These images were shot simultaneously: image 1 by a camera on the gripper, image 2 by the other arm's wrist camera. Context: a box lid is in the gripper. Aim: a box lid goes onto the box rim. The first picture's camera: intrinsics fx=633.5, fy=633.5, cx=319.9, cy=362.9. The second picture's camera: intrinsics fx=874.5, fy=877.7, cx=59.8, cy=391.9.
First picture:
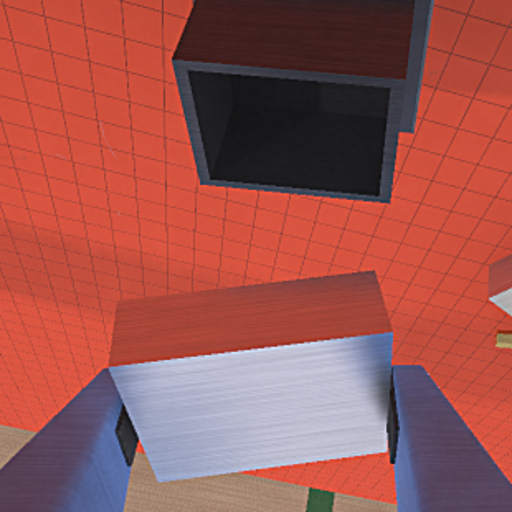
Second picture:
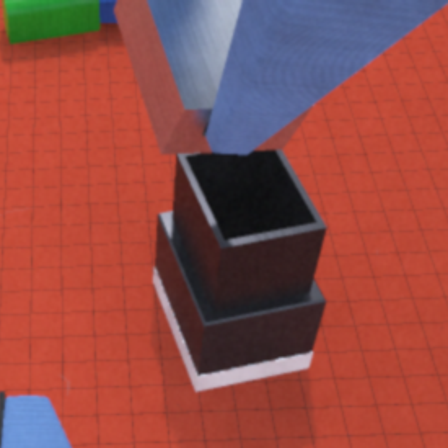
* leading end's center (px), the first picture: x=258, y=350
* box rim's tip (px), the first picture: x=290, y=138
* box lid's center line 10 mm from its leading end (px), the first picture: x=262, y=393
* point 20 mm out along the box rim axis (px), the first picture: x=271, y=223
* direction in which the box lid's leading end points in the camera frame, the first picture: [-0.13, -0.73, 0.67]
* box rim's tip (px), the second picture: x=248, y=188
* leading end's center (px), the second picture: x=196, y=79
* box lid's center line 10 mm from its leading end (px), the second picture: x=213, y=46
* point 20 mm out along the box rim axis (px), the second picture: x=258, y=123
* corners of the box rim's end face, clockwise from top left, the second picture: x=176, y=152, x=273, y=134, x=327, y=227, x=221, y=248
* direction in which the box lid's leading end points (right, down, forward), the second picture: [-0.23, 0.40, 0.89]
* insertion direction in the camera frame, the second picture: [0.05, 0.59, 0.81]
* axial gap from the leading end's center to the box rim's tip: 35 mm
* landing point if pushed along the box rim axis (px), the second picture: x=187, y=197
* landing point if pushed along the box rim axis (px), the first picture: x=290, y=203

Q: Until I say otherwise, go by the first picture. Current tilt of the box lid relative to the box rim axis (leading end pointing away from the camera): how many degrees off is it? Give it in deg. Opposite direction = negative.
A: 17

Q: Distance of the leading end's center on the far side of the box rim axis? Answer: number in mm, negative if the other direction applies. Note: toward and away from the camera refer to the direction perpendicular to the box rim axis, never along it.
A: 16

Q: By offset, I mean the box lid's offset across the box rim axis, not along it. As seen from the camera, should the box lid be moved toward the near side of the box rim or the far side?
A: near

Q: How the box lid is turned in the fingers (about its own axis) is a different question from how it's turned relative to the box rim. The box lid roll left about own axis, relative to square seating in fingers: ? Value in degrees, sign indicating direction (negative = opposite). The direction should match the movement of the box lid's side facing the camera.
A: 2

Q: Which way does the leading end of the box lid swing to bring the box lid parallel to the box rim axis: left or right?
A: right

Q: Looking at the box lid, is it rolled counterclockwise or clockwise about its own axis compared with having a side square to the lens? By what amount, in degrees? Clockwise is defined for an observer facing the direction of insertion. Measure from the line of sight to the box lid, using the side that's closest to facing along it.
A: counterclockwise, 3 deg

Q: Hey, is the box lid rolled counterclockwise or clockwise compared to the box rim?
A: counterclockwise

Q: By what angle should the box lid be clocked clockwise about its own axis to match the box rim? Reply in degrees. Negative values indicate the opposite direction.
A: 2

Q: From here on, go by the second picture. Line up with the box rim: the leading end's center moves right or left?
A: right

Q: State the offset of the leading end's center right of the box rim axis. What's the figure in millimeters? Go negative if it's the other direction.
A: -15
